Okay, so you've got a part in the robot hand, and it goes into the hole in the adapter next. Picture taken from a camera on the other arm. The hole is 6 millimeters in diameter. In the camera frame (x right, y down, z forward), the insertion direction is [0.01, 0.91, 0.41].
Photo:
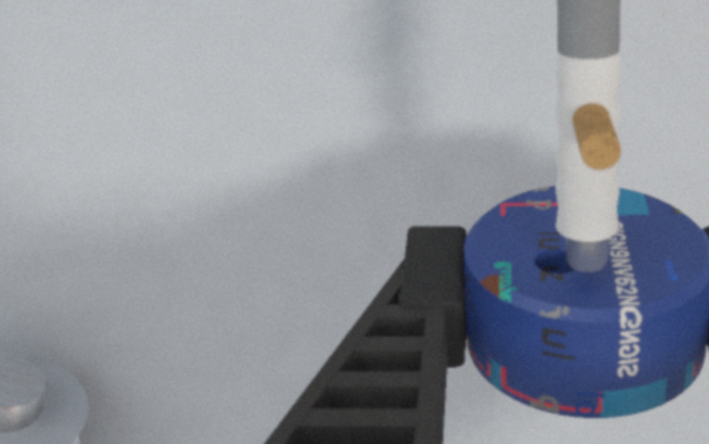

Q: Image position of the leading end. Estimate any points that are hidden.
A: (587, 262)

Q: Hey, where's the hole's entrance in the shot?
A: (557, 260)

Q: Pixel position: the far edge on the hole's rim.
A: (557, 247)

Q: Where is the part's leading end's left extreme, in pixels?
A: (569, 262)

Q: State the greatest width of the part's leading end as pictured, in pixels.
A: 36 px

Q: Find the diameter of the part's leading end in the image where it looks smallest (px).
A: 19 px

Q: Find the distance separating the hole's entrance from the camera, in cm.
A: 12.8 cm

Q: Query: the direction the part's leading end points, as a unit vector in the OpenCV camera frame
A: [0.03, 0.93, 0.38]

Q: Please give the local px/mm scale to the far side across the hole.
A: 4.2

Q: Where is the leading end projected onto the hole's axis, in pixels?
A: (557, 248)

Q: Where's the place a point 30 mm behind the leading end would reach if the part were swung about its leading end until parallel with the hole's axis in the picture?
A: (595, 40)

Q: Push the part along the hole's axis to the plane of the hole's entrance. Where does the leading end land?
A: (586, 274)

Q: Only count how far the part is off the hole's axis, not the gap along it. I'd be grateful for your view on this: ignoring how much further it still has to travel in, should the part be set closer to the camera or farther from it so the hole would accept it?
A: farther

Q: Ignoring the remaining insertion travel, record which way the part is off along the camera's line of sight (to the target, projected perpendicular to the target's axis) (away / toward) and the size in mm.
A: Toward, 3 mm

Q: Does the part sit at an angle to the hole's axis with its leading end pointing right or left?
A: Right

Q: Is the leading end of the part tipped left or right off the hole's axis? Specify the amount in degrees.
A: Right, 1.6°

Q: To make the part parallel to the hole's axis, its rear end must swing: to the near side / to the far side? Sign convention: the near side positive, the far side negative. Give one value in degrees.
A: 2.1
